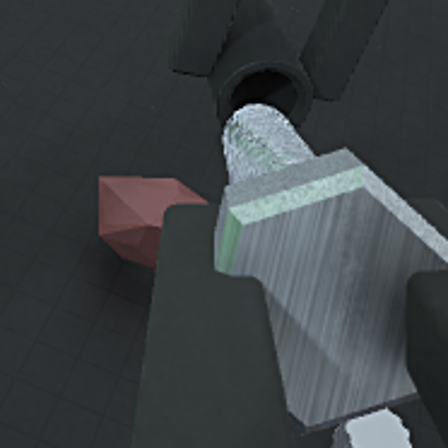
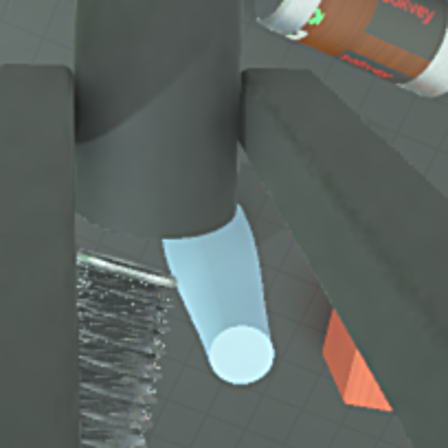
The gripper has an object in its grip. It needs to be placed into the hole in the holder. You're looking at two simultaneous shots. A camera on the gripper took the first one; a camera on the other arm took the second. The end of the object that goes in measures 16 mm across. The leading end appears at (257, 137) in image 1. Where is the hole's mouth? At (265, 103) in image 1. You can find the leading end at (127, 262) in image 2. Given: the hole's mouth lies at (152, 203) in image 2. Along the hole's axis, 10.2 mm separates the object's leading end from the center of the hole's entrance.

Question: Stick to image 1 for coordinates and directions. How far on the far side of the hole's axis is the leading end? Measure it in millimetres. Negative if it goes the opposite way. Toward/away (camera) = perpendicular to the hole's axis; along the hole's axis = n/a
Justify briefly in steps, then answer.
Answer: Image 1: leading end at (257, 137), hole at (265, 103)
Image 2: leading end at (127, 262), hole at (152, 203)
Let g be the gap along the axis, d the offset away from image 1's camera, and s the offset to the right in image 1
s ≈ -4.4 mm
In image 1 it looks 6.5 mm out along the axis: 0.57 g + 0.82 d + 0.02 s = 6.5
In image 2 it looks 8.4 mm out along the axis: 0.93 g - 0.33 d + 0.17 s = 8.4
Solving: g = 10.2 mm, d = 1.0 mm
Final answer: 1.0

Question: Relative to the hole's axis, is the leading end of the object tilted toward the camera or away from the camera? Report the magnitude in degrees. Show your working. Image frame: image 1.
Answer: If it were straight, the object would be seen about 37° from end-on
It's seen about 11° from end-on
Its tail end leans 37 - 11 = 26° toward the camera, so its leading end points away from the camera
Final answer: away, 26°
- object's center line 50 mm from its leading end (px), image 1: (281, 189)
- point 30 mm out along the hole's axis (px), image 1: (295, 182)
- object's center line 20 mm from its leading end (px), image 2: (94, 416)
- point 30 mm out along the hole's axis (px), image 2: (146, 410)
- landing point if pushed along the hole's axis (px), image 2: (128, 194)
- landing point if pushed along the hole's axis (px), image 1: (248, 113)

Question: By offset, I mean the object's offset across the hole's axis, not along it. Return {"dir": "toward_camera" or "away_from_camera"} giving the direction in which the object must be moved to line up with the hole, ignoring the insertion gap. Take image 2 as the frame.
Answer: {"dir": "toward_camera"}

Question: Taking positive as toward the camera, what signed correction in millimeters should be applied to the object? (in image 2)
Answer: +3.0 mm
